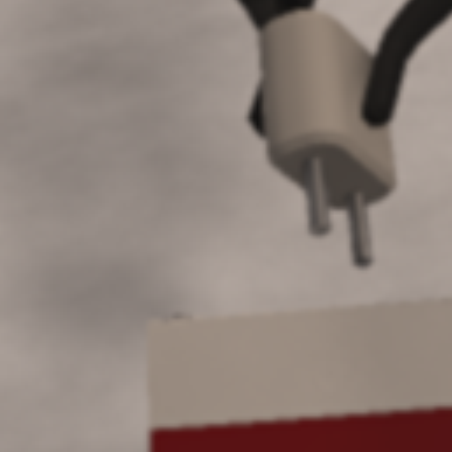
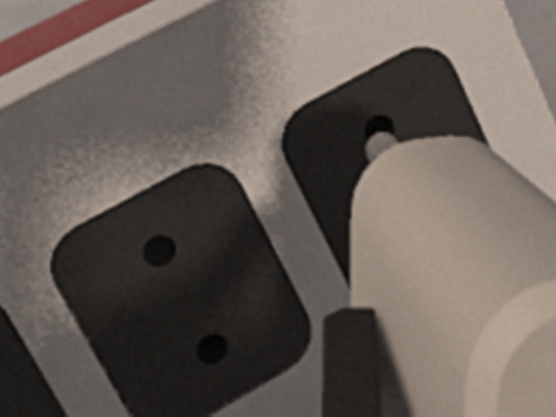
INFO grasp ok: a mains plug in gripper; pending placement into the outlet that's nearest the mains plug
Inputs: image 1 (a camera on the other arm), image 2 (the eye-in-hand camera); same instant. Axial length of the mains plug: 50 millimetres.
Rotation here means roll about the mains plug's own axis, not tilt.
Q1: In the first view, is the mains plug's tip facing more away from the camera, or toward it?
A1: Toward
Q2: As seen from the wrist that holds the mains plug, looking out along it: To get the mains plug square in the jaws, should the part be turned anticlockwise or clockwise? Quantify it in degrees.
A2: 0°
